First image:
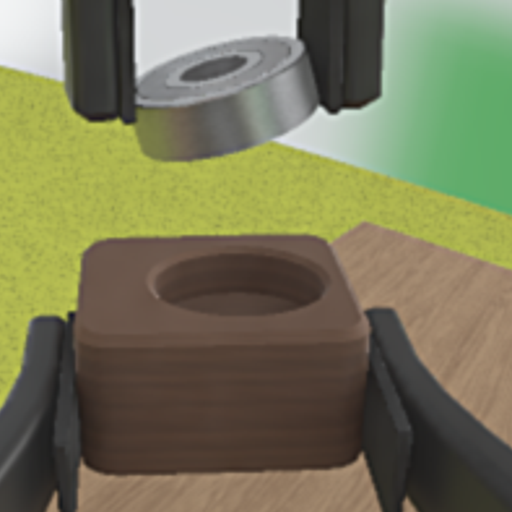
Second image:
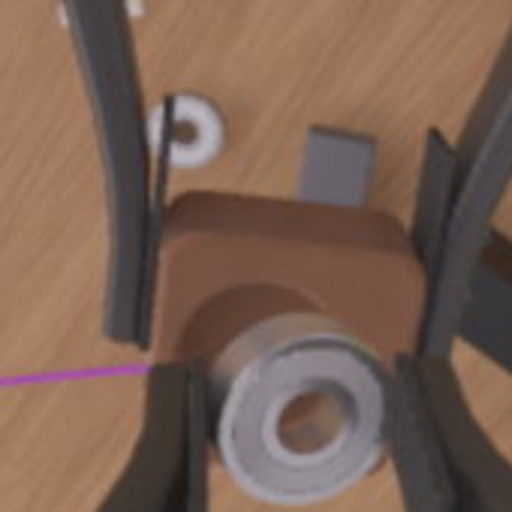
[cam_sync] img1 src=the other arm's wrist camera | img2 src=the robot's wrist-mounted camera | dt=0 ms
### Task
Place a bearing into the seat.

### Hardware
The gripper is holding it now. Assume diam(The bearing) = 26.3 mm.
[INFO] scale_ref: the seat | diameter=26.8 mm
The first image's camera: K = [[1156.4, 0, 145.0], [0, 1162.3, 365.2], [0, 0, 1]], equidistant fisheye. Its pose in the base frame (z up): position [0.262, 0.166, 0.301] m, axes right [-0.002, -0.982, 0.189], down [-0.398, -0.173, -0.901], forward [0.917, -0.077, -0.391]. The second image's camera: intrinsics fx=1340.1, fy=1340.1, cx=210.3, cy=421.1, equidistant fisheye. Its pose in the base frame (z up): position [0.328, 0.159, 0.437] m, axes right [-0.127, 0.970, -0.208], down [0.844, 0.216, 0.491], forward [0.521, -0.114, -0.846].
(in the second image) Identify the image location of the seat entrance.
(259, 361)
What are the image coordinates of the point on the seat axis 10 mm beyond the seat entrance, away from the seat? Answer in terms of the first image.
(239, 217)
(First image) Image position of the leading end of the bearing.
(228, 121)
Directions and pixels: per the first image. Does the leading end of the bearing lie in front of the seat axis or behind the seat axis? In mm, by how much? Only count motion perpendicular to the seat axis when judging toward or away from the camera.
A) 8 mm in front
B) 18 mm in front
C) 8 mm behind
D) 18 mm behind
A
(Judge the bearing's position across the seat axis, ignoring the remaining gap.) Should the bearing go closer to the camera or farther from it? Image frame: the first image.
Farther
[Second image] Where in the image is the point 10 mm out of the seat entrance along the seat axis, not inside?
(262, 389)
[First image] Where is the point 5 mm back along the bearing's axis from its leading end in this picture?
(219, 89)
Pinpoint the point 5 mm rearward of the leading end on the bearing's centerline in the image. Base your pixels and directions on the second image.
(302, 413)
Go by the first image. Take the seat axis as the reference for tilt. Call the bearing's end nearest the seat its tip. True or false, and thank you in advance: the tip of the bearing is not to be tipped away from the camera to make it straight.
True
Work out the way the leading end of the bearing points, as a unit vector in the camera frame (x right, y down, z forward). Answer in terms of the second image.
[-0.28, -0.44, 0.85]
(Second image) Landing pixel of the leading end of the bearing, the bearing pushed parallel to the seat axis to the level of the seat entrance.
(279, 320)
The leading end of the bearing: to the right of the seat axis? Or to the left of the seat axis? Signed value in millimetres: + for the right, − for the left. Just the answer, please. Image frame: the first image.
-2
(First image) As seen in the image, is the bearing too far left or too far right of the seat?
Too far left
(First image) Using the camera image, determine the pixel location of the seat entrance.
(238, 278)
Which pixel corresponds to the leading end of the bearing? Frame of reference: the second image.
(290, 398)
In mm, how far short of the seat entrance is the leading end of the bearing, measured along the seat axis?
27 mm
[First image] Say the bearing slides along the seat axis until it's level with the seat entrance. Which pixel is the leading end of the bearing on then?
(228, 298)
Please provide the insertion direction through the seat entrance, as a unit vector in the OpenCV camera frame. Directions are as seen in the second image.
[-0.01, -0.48, 0.88]
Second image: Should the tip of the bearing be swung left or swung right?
It should be swung right.
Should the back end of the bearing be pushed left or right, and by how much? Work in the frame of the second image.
Left, 16°
